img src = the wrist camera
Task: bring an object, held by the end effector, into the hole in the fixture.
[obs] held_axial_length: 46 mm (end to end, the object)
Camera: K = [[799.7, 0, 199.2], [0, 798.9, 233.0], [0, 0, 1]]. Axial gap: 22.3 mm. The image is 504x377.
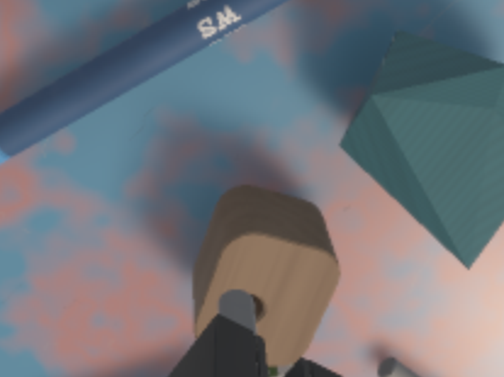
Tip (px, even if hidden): [235, 302]
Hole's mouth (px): [247, 309]
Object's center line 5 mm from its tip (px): [236, 319]
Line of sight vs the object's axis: 35°
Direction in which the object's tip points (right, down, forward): [0.00, -0.51, 0.86]
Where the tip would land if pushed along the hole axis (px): [229, 241]
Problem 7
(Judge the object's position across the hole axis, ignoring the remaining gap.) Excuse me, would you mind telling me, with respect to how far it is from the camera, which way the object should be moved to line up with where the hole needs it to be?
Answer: Farther from the camera
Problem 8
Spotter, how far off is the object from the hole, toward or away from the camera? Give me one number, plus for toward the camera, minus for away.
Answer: +17.0 mm
